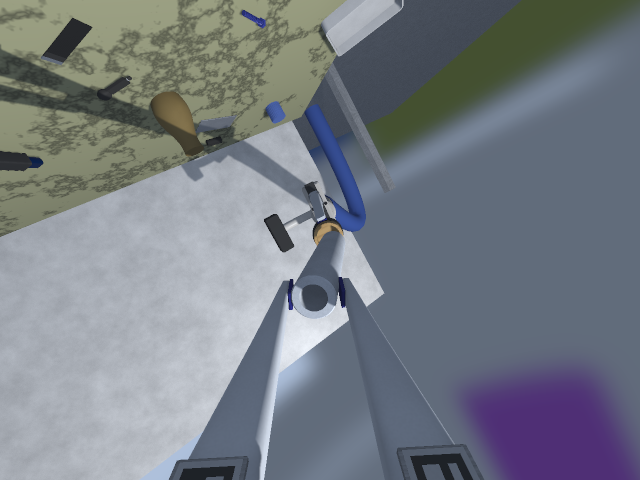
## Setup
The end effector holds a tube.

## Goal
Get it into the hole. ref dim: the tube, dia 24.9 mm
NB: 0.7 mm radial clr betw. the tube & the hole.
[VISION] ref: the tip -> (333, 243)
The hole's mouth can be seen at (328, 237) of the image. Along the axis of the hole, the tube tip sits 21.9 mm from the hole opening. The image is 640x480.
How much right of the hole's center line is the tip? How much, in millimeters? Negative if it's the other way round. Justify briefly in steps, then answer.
Tip at (333, 243), hole at (328, 237)
Gap along the axis ≈ 21.9 mm
Pushed straight in, it lands at (331, 237)
Its miss has a component of 2.6 px right
Scale that way ≈ 0.92 px/mm
Offset = 2.6 / 0.92 = 2.8 mm
Answer: 2.8
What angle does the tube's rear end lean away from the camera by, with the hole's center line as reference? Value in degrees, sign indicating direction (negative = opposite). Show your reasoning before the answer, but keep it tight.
Tip at (333, 243)
50 mm back along its center line: (328, 255)
If it were straight, that would be at (337, 259)
The difference has a component of 5.3 px closer to the camera
At about 1.13 px/mm, that's 5.3 / 1.13 = 4.7 mm
Its rear end leans asin(4.7 / 50) = 5° that way, so its tip points farther from the camera
Answer: -5
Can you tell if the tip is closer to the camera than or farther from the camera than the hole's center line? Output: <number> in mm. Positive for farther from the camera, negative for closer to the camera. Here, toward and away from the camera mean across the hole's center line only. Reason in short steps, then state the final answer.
Tip at (333, 243), hole at (328, 237)
Gap along the axis ≈ 21.9 mm
Pushed straight in, it lands at (331, 237)
Its miss has a component of 1.2 px farther from the camera
Scale that way ≈ 0.89 px/mm
Offset = 1.2 / 0.89 = 1.3 mm
Answer: 1.3
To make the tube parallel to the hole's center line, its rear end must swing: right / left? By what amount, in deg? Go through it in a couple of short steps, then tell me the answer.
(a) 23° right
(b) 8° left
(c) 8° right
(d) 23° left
Tip at (333, 243)
50 mm back along its center line: (328, 255)
If it were straight, that would be at (337, 259)
The difference has a component of 7.9 px left
At about 1.2 px/mm, that's 7.9 / 1.2 = 6.6 mm
Its rear end leans asin(6.6 / 50) = 8° that way, so its tip points right
Answer: c
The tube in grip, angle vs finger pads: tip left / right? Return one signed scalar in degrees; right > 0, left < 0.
9
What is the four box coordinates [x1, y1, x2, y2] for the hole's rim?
[316, 225, 340, 248]
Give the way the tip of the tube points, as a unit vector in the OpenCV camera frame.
[0.12, -0.20, 0.97]
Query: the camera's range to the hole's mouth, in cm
29.9 cm
